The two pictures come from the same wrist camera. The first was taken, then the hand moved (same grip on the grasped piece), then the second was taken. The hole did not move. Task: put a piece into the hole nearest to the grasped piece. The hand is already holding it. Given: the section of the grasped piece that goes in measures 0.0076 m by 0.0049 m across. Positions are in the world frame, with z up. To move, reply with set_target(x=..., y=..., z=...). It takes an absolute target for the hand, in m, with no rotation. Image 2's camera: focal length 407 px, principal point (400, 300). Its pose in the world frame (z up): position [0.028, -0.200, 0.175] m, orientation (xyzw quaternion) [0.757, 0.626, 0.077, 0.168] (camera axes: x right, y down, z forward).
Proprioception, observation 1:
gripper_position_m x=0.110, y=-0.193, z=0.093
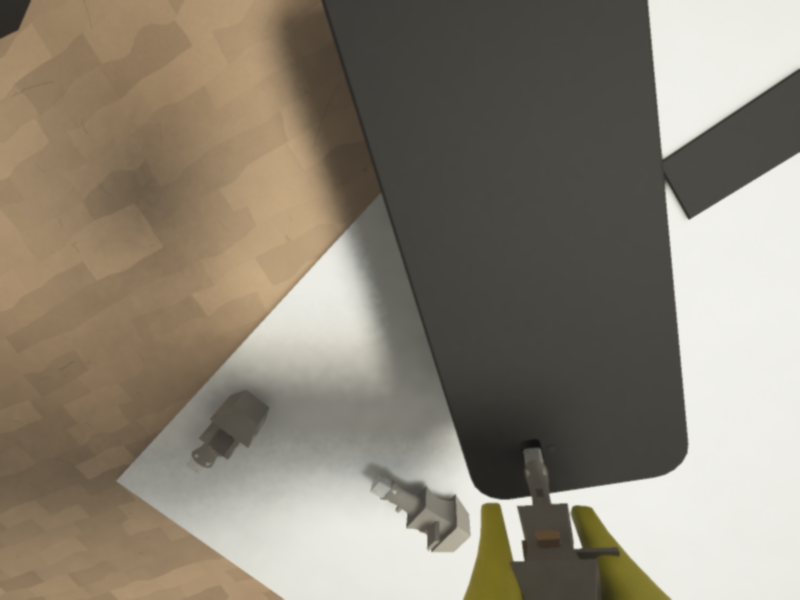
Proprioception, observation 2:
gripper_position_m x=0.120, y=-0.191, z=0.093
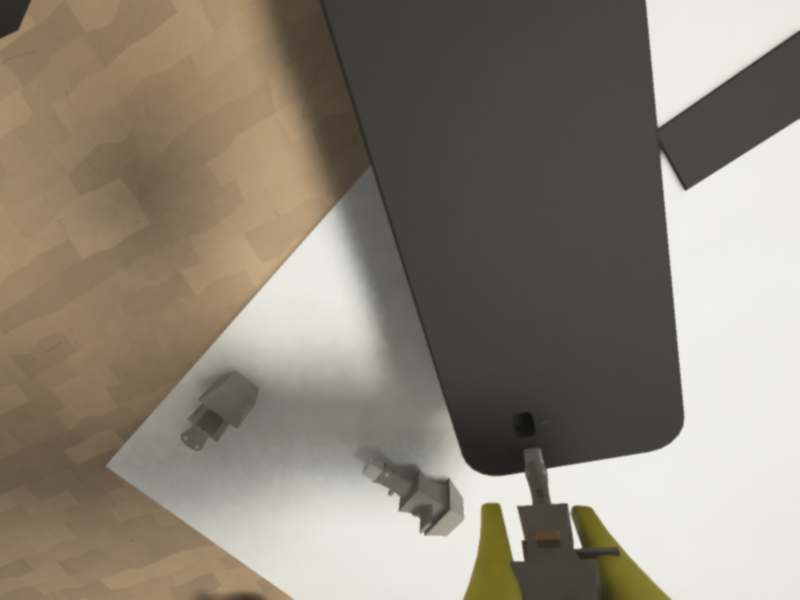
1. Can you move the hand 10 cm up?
set_target(x=0.120, y=-0.191, z=0.193)
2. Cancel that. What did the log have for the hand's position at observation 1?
x=0.110, y=-0.193, z=0.093
